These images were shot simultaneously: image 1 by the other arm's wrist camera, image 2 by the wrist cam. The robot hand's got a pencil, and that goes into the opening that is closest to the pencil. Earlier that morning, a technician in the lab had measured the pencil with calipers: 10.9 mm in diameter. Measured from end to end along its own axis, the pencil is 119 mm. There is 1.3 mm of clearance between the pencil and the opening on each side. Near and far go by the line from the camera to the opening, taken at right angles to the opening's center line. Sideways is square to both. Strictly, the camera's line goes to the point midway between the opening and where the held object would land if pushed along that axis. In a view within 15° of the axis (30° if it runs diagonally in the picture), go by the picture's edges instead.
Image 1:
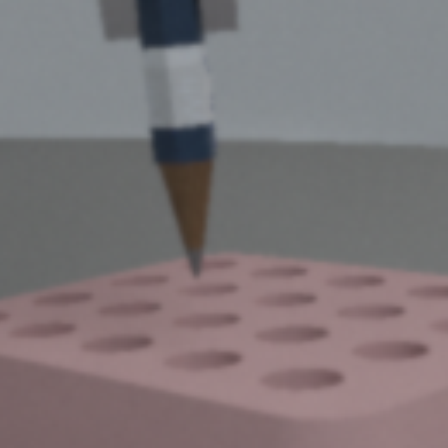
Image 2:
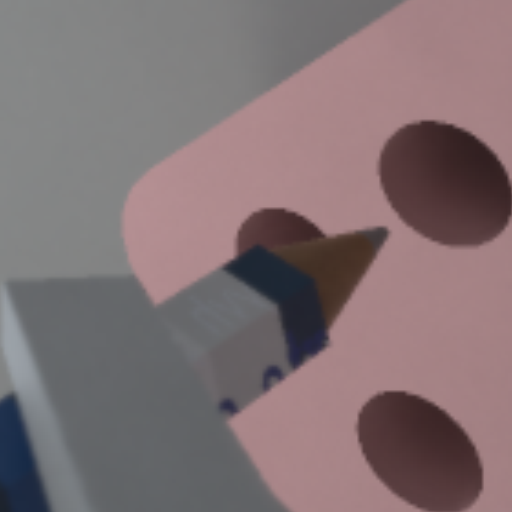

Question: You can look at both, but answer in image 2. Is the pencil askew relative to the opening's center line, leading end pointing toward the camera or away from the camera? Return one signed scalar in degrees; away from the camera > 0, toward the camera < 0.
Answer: -1
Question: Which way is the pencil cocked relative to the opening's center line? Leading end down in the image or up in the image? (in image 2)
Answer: Down
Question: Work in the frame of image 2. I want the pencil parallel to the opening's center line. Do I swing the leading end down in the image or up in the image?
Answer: Up
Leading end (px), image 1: (196, 276)
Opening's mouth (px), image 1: (203, 360)
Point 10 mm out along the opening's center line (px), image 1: (199, 301)
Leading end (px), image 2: (383, 231)
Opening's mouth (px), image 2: (443, 184)
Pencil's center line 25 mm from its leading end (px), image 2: (238, 328)
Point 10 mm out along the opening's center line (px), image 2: (402, 217)
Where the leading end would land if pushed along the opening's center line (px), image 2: (443, 183)
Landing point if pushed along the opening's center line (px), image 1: (202, 360)
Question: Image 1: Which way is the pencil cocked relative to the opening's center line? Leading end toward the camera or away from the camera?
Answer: Away
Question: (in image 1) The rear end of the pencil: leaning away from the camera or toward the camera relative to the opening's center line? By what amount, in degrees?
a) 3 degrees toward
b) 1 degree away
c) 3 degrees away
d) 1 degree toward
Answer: a
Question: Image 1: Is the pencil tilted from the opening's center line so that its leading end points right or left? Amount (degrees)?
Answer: Right, 1 degree
